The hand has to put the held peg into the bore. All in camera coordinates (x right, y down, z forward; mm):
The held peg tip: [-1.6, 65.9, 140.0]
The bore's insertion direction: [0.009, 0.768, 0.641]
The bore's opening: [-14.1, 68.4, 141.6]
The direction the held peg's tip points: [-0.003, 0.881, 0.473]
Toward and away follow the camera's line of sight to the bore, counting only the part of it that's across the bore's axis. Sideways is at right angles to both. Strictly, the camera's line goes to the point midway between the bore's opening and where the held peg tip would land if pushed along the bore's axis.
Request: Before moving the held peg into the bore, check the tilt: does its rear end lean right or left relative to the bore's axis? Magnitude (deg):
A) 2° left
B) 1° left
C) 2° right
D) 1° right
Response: C
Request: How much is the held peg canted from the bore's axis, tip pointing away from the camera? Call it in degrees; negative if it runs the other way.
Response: -11
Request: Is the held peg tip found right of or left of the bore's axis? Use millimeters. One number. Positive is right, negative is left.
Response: 12
